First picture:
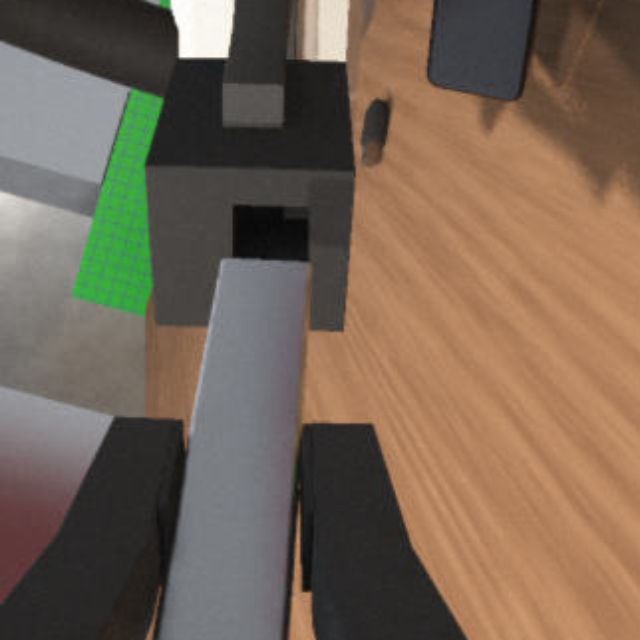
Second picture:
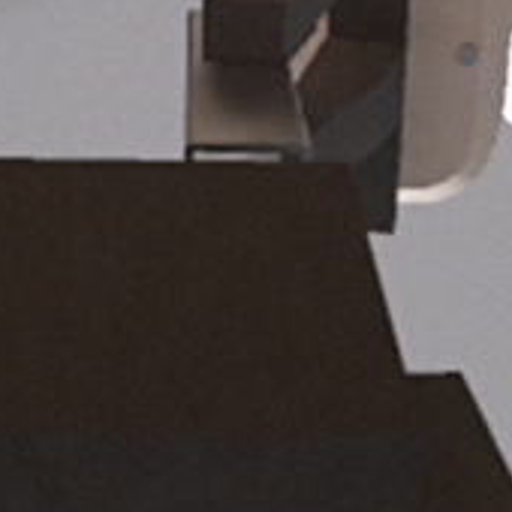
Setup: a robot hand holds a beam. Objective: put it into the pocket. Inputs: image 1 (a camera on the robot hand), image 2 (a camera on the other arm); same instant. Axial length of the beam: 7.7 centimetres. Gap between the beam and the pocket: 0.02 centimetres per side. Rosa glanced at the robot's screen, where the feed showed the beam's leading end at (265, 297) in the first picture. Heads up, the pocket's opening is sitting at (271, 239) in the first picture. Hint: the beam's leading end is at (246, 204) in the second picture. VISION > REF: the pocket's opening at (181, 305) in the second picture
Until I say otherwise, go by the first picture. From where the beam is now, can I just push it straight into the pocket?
No. Shift the beam 7 mm away from the viewer. Then slide it straight in.
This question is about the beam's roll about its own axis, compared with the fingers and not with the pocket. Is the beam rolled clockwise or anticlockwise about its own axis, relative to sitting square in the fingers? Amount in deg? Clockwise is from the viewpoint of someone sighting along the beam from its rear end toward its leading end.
0.0°
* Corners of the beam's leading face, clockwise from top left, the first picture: (220, 257), (312, 262), (308, 334), (221, 329)
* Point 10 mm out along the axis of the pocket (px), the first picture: (269, 268)
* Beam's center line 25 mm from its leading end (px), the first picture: (253, 398)
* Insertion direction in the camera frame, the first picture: [0.03, -0.59, 0.81]
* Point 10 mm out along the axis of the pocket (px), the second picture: (182, 265)
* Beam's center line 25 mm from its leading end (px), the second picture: (240, 142)
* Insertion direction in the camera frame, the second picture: [-0.01, 0.31, -0.95]
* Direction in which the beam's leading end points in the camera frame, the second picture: [-0.01, 0.28, -0.96]
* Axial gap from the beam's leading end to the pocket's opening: 29 mm
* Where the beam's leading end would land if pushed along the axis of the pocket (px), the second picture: (255, 308)
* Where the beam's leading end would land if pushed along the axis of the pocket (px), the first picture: (271, 207)
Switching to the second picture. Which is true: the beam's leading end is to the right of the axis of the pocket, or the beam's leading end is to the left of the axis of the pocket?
Right
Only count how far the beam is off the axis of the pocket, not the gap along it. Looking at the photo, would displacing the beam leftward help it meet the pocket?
Yes
